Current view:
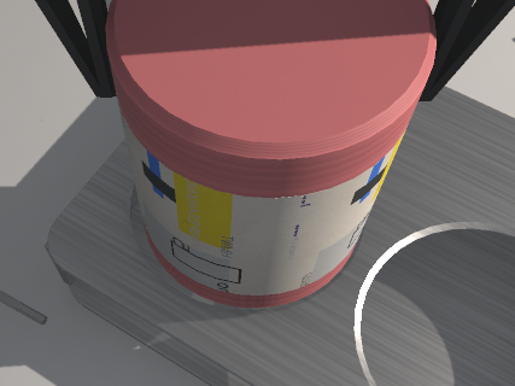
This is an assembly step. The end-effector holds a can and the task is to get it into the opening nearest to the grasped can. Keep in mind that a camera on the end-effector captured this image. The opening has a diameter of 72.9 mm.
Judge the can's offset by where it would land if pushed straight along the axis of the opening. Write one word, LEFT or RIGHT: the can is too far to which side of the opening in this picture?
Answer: RIGHT

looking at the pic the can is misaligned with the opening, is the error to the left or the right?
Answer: to the right

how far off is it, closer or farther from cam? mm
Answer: closer, 6.0 mm
